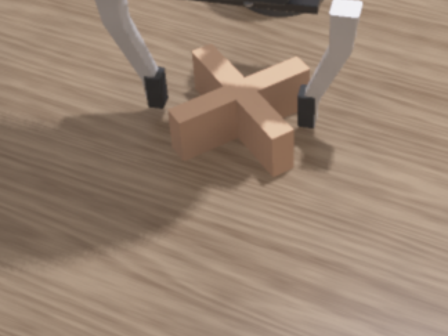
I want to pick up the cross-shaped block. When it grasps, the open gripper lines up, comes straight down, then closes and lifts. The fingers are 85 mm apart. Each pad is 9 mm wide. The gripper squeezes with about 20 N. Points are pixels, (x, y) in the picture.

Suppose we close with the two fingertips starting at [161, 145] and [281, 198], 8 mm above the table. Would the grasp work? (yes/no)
no
